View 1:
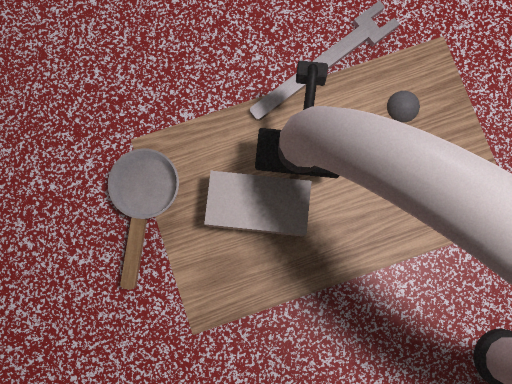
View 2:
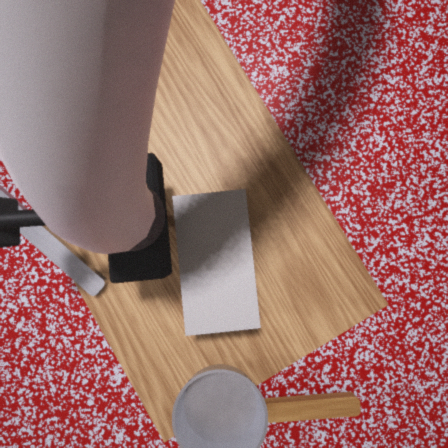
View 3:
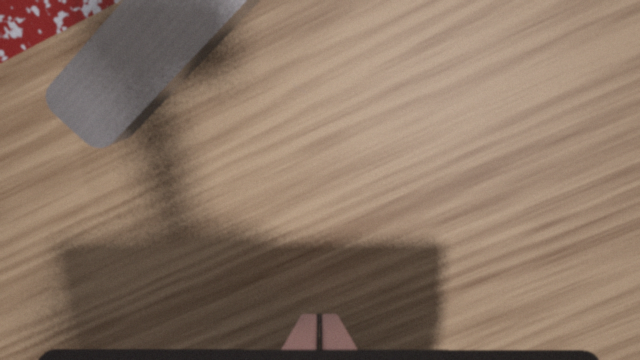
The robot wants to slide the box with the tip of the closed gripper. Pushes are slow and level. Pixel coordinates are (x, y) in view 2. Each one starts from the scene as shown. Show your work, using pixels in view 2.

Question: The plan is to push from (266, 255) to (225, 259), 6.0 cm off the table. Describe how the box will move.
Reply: Center of mass: (216, 259)
The line of the push goes through the center of mass.
That leaves almost no lever to turn it.
Answer: It slides along with almost no turn.

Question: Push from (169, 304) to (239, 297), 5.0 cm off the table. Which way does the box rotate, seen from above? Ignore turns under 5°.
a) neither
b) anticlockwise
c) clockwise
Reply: Center of mass: (216, 259)
Looking along the push, its line passes 4.4 cm right of the center of mass.
Pushing on the right turns it counterclockwise.
Answer: b
